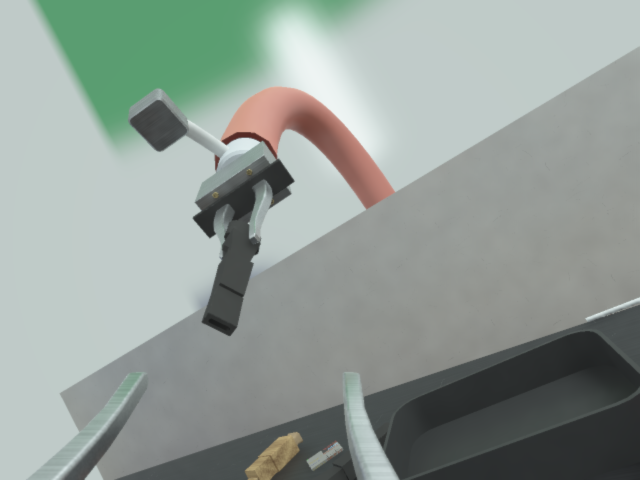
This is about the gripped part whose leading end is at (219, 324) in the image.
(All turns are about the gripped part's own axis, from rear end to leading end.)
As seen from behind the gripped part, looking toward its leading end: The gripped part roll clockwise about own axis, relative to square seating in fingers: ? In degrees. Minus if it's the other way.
23
